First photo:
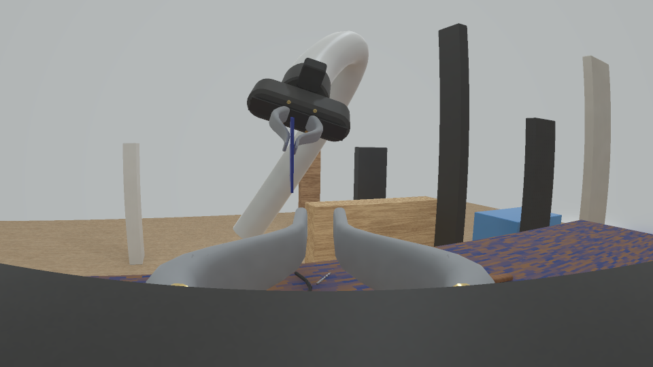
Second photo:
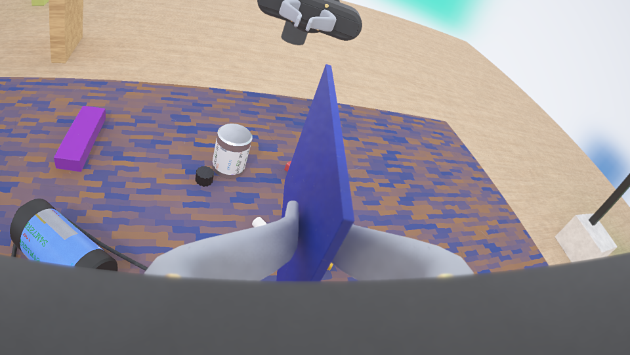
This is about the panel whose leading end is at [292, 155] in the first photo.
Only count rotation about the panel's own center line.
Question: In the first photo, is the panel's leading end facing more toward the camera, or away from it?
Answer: Toward
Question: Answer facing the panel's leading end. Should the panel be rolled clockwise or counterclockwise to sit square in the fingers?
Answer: Clockwise
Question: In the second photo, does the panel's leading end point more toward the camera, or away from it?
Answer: Away
